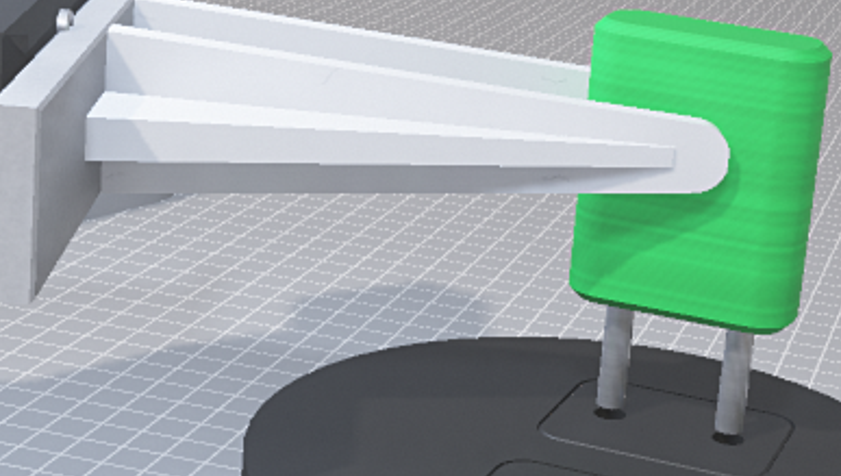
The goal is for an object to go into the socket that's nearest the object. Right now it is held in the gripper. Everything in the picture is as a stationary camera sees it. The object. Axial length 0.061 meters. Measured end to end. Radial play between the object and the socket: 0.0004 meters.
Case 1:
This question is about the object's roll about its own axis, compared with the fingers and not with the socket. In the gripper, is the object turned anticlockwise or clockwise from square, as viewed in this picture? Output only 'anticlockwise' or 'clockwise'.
clockwise
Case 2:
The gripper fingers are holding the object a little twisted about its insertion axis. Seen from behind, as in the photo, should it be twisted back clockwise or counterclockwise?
Counterclockwise
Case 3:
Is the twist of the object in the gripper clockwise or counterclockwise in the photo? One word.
clockwise
